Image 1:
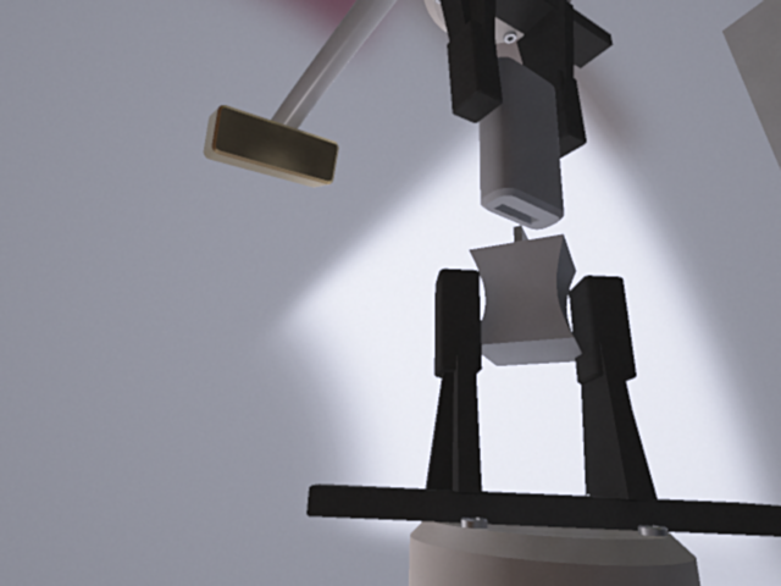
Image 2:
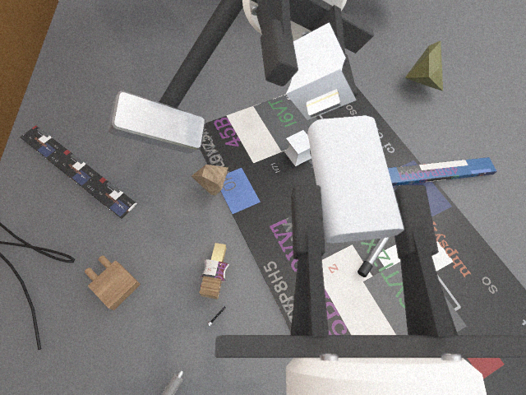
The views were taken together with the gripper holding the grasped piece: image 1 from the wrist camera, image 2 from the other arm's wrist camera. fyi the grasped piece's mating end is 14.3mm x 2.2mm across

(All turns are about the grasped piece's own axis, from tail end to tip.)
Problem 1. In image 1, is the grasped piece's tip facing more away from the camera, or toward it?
Away
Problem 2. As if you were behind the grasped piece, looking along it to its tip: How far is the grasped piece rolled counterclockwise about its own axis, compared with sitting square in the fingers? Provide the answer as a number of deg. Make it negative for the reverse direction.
+28
